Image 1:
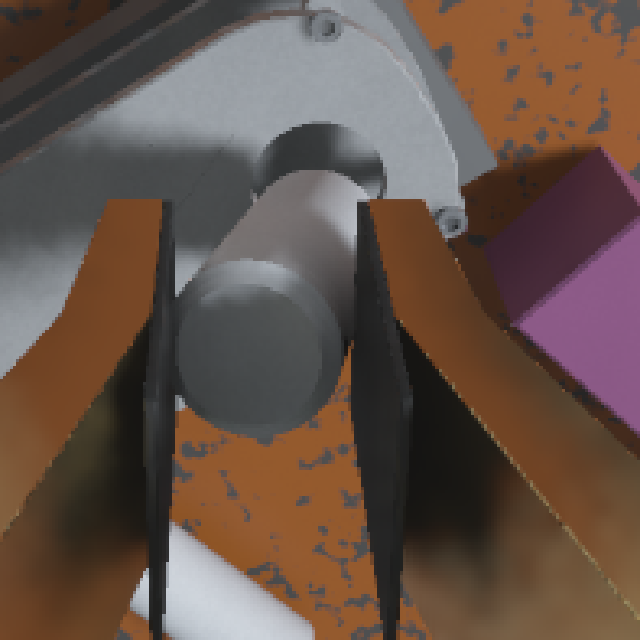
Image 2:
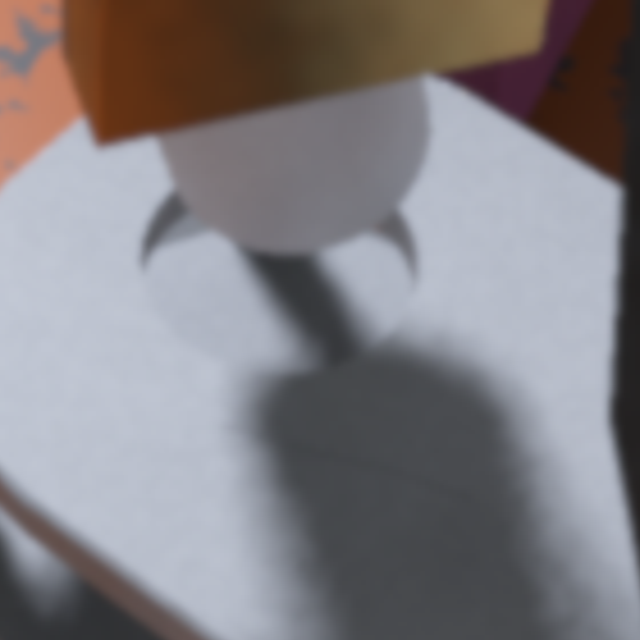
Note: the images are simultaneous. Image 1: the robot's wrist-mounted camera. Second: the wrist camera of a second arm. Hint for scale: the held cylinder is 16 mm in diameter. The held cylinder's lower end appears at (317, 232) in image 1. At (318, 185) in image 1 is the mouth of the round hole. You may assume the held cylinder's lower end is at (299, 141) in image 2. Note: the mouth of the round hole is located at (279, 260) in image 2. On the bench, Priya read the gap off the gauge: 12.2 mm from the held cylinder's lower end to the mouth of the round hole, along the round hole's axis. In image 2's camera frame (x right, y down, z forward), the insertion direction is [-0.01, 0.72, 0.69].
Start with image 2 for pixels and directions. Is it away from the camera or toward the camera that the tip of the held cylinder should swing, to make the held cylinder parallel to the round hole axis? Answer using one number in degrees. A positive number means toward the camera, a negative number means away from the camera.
15

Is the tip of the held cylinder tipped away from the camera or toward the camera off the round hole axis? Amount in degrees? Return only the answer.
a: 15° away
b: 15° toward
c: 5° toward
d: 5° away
a

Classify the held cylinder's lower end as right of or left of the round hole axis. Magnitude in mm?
right, 1 mm

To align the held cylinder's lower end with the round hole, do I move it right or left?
left

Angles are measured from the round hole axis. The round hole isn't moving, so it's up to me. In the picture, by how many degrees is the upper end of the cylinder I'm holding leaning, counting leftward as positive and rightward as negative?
8°

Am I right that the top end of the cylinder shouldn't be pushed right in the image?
No
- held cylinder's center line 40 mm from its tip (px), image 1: (261, 331)
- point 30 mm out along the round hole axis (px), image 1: (336, 301)
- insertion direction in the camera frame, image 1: [0.00, -0.40, 0.92]
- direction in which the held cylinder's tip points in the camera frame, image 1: [0.19, -0.17, 0.97]
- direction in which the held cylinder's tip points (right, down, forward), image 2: [0.15, 0.52, 0.84]
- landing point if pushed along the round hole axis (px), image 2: (293, 269)
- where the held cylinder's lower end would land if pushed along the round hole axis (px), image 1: (311, 189)
